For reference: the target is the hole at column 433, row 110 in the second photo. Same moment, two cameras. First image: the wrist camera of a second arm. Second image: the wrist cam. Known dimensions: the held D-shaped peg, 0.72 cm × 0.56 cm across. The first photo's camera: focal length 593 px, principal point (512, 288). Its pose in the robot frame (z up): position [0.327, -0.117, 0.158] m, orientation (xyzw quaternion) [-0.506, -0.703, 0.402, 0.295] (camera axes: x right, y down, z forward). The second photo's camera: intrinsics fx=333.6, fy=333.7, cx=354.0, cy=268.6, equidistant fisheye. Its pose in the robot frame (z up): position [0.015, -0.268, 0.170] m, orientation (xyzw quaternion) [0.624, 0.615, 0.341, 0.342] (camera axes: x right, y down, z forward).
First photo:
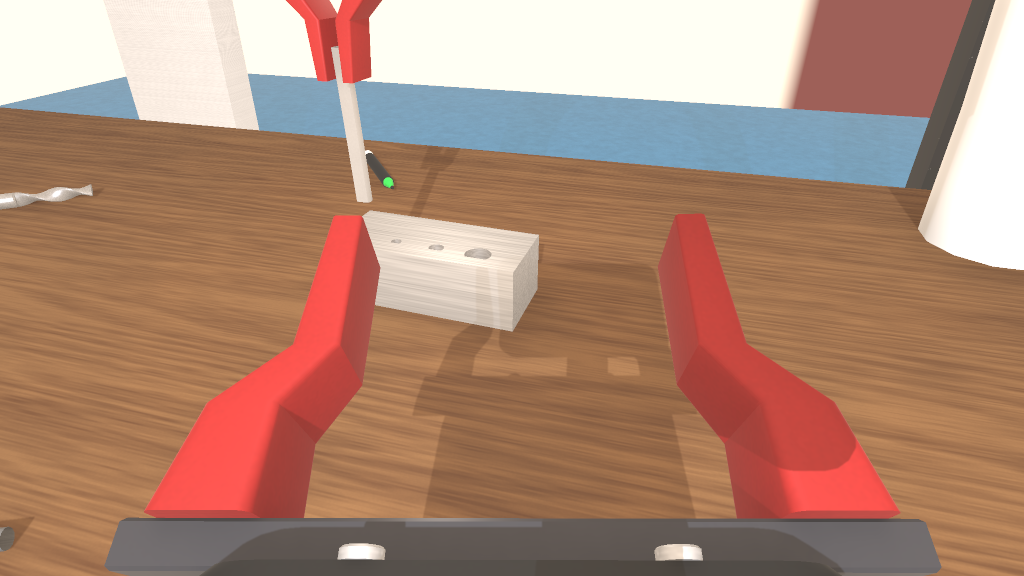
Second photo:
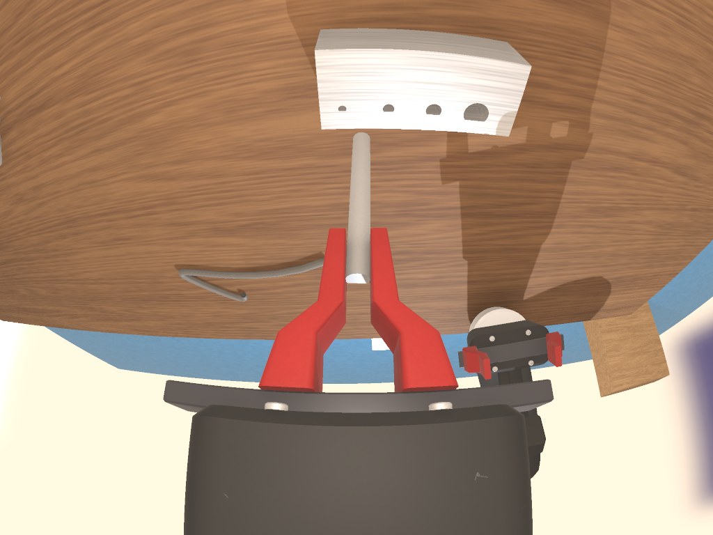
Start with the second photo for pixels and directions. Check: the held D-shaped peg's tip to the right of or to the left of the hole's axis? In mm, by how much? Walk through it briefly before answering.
Tip at (361, 139), hole at (433, 110)
Gap along the axis ≈ 20.7 mm
Pushed straight in, it lands at (360, 114)
Its miss has a component of 72.5 px to the left
Scale that way ≈ 2.13 px/mm
Offset = 72.5 / 2.13 = 34.0 mm
Final answer: left, 34.0 mm
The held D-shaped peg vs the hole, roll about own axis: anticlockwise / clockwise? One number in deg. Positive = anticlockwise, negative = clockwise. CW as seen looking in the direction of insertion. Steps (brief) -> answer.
Across its tip, its midline runs from (353, 138) to (370, 139)
Matched to the hole, that would run from (353, 138) to (370, 139)
So it's rolled about 0°
Final answer: 0
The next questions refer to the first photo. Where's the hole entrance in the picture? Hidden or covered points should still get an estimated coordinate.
(436, 247)
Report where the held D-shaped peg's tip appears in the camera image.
(364, 200)
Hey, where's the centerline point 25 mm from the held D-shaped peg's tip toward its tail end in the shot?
(356, 148)
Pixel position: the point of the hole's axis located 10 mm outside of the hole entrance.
(435, 228)
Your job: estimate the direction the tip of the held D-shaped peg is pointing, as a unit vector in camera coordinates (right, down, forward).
[0.03, 0.87, 0.50]
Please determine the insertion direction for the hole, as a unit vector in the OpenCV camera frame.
[-0.01, 0.86, 0.50]
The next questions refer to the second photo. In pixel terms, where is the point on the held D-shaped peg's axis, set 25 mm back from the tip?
(360, 178)
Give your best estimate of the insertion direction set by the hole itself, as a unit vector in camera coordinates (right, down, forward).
[0.00, -0.85, 0.53]
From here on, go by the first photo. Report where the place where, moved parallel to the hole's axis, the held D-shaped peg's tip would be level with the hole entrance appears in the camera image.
(369, 240)
